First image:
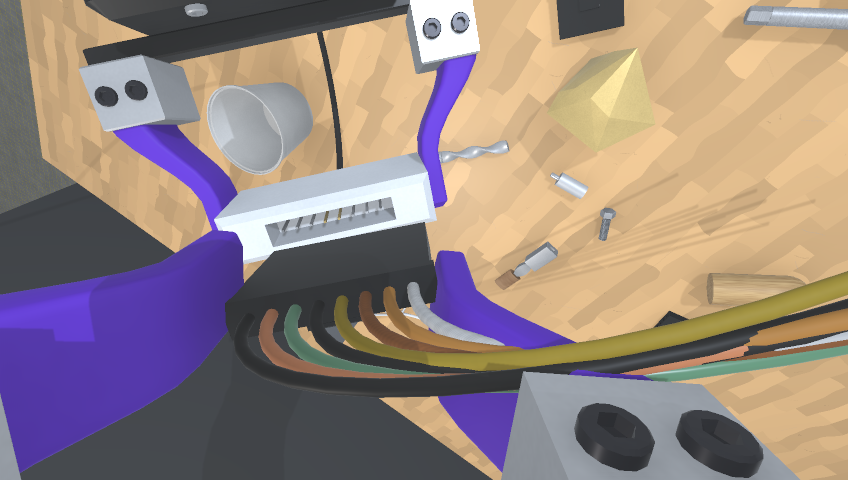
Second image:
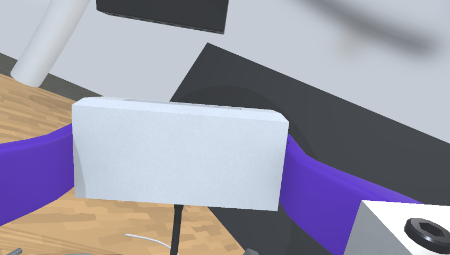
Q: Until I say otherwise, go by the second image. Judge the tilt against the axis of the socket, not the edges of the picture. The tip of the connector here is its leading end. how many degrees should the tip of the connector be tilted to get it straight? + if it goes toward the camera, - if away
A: +7°
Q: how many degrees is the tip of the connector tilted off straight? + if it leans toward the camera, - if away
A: -7°
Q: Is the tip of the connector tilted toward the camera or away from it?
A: away
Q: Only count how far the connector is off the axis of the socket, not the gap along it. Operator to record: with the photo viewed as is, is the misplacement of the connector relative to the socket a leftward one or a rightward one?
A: Leftward
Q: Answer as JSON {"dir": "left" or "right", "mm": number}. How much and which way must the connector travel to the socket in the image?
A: {"dir": "right", "mm": 7.1}
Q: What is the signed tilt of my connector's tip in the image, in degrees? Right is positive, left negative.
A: -3°
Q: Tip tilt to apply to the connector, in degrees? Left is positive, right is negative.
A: -3°
